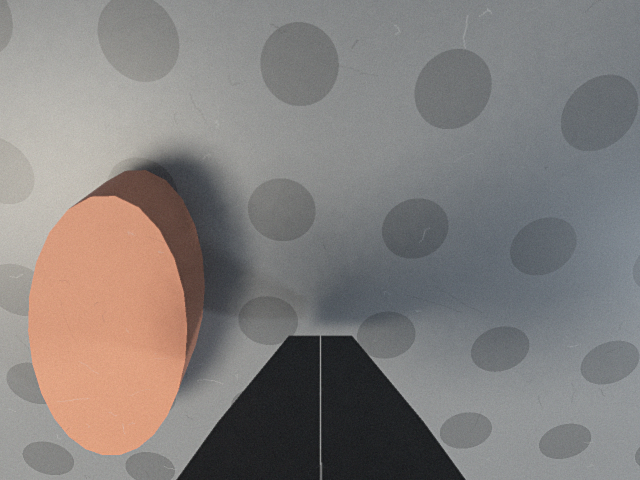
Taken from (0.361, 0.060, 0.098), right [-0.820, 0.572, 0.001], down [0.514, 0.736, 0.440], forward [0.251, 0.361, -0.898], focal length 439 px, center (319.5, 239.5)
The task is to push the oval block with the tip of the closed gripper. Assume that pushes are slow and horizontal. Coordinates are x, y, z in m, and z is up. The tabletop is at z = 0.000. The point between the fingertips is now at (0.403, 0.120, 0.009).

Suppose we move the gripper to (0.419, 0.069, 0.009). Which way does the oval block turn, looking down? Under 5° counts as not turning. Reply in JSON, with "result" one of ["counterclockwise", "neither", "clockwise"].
{"result": "counterclockwise"}

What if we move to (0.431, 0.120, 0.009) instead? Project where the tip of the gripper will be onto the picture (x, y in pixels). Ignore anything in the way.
(237, 389)

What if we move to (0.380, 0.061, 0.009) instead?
(243, 89)

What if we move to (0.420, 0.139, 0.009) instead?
(312, 413)
